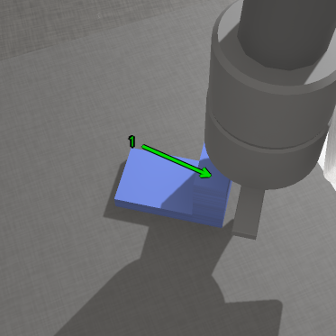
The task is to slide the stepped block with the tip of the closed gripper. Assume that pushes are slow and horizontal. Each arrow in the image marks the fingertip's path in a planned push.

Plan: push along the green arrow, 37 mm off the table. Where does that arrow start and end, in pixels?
From [143, 146] to [209, 175]

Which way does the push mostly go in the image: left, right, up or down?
right

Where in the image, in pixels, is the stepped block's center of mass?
[195, 181]

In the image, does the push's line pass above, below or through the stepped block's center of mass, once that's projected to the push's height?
Through it

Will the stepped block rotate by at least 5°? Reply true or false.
false
